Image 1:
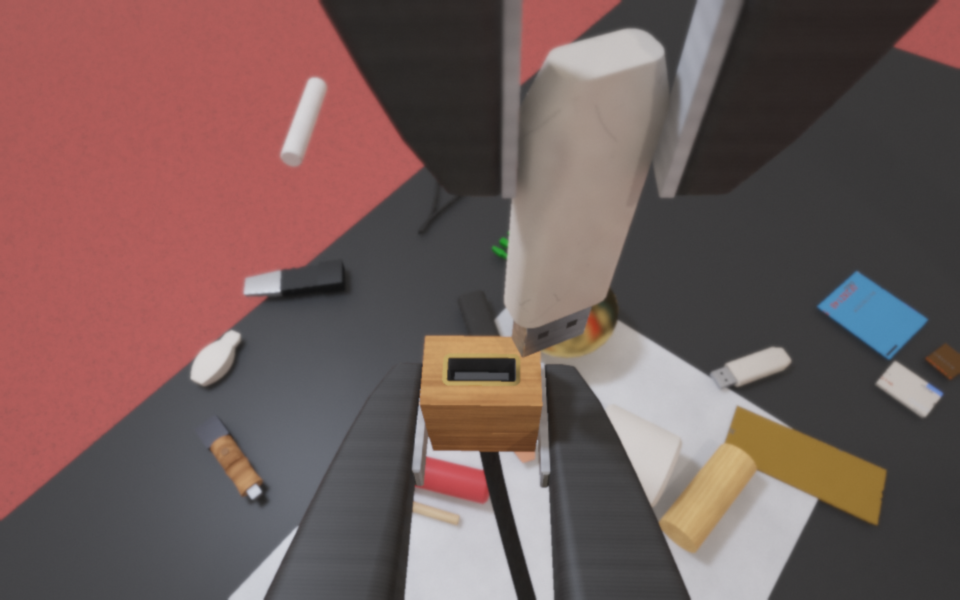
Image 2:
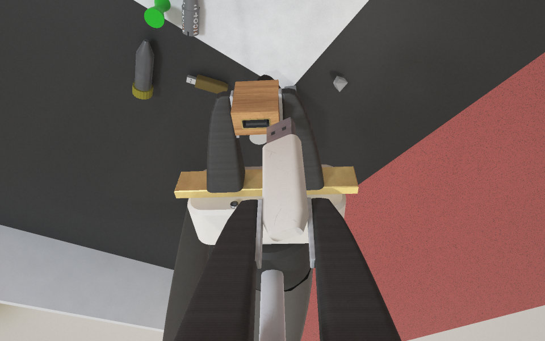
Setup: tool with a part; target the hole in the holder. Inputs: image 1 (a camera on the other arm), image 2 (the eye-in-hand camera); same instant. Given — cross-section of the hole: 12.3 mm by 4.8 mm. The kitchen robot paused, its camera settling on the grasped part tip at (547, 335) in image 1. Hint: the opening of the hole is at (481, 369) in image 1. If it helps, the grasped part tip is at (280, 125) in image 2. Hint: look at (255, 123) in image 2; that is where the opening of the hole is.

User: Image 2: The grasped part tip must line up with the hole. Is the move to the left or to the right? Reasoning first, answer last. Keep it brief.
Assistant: Tip at (280, 125), hole at (255, 123)
Gap along the axis ≈ 5.8 mm
Pushed straight in, it lands at (280, 116)
Its miss has a component of 24.4 px to the right
Scale that way ≈ 2.21 px/mm
Offset = 24.4 / 2.21 = 11.0 mm
Answer: Left
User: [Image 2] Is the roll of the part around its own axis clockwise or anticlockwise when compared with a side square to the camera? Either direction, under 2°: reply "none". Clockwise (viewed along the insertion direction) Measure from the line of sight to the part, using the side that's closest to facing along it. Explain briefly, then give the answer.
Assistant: Across its tip, its midline runs from (268, 130) to (292, 119)
Square to the camera, that would run from (266, 126) to (294, 124)
So it's rolled about 26° anticlockwise
Answer: Anticlockwise
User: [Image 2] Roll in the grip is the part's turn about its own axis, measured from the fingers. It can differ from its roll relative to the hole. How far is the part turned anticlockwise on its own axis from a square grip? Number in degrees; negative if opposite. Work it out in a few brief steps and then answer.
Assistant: Across its tip, its midline runs from (268, 130) to (292, 119)
Square in the fingers, that would run from (266, 126) to (294, 124)
So it's rolled about 26° anticlockwise
Answer: 26
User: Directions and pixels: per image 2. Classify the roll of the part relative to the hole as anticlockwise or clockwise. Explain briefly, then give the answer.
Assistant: Across its tip, its midline runs from (268, 130) to (292, 119)
Matched to the hole, that would run from (266, 126) to (294, 124)
So it's rolled about 26° anticlockwise
Answer: Anticlockwise
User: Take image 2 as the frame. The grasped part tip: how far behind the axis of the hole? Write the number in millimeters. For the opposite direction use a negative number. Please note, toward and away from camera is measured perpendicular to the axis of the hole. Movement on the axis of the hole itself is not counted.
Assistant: -4.9
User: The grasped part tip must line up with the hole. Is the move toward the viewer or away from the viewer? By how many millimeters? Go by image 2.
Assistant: 4.9 mm away
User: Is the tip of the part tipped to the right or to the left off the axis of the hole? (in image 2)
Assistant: Left
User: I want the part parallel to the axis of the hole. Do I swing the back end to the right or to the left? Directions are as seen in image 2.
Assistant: Left
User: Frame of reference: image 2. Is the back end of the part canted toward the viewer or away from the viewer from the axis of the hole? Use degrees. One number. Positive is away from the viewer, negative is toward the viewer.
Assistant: 0
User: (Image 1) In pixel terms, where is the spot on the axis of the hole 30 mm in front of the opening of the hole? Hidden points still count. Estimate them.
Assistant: (475, 269)
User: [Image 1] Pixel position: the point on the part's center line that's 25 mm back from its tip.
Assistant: (566, 244)
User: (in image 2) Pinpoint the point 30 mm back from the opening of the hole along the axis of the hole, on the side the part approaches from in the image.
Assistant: (252, 174)
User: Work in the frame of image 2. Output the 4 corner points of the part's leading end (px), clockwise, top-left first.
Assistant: (266, 127), (290, 116), (295, 123), (271, 133)
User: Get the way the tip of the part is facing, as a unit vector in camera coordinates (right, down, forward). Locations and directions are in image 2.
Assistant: [-0.02, -0.76, 0.65]
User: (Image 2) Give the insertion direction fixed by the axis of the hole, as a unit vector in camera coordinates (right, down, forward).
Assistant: [0.02, -0.76, 0.65]
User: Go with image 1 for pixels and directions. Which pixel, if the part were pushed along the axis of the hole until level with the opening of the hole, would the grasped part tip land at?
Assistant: (545, 352)
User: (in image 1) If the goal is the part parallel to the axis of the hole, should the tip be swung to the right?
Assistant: Yes
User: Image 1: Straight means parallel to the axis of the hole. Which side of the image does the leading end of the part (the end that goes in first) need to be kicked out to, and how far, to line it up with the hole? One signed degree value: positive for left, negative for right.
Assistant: -2°
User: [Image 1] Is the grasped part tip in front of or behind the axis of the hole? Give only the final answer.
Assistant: Behind
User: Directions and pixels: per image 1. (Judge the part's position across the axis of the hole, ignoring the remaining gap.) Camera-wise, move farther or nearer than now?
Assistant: Nearer
